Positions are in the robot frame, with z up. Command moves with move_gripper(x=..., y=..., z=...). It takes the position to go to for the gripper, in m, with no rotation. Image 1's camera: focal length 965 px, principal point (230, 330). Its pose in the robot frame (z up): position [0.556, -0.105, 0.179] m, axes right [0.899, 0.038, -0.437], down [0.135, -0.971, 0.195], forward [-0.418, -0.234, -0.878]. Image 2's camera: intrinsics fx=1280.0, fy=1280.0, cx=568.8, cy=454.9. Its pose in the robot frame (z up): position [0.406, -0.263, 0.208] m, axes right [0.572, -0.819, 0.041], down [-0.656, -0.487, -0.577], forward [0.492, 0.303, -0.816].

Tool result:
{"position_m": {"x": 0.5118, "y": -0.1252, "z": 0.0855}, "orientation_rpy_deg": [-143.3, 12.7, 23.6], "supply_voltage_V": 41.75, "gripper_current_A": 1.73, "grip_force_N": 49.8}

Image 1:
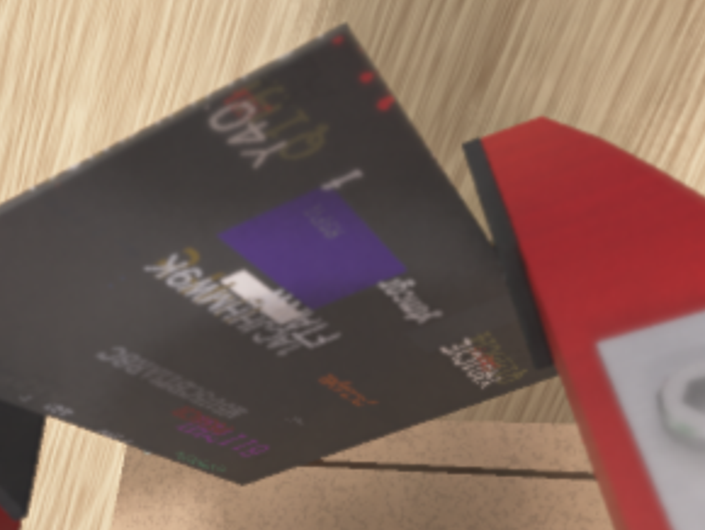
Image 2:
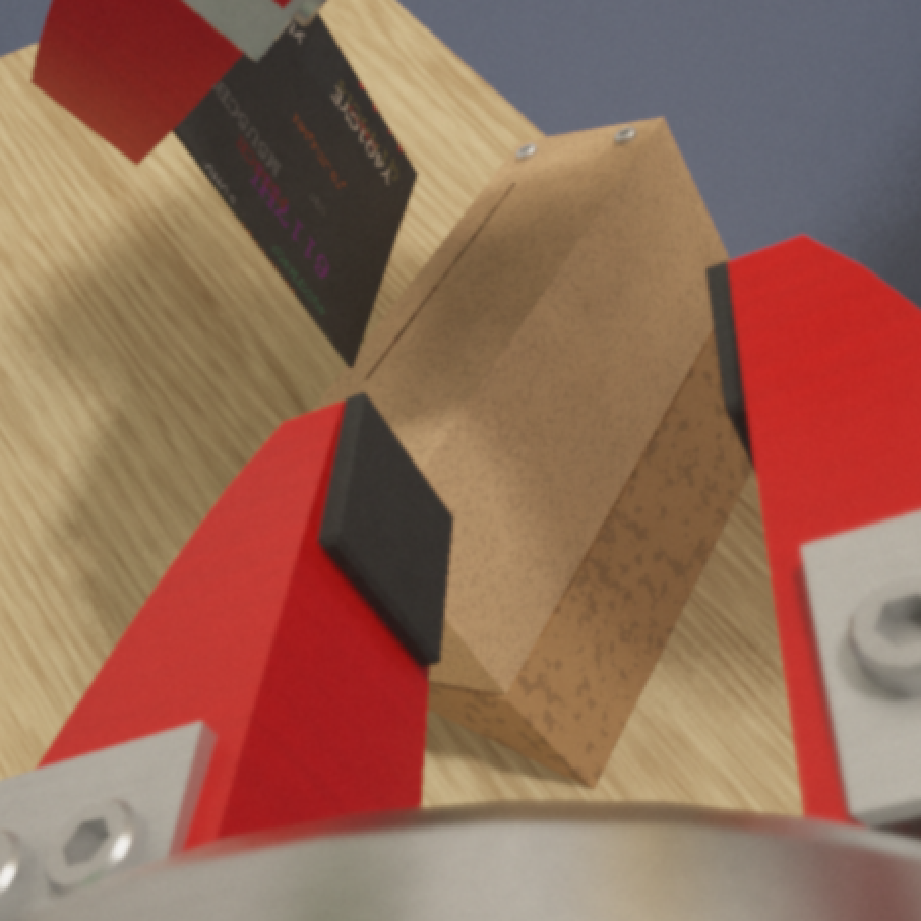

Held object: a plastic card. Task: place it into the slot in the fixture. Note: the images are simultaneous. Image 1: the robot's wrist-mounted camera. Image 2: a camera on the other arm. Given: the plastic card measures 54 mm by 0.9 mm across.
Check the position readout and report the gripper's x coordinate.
0.5118 m

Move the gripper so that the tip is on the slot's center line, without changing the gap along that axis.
move_gripper(x=0.5189, y=-0.1275, z=0.0876)

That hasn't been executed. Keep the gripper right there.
move_gripper(x=0.5118, y=-0.1252, z=0.0855)
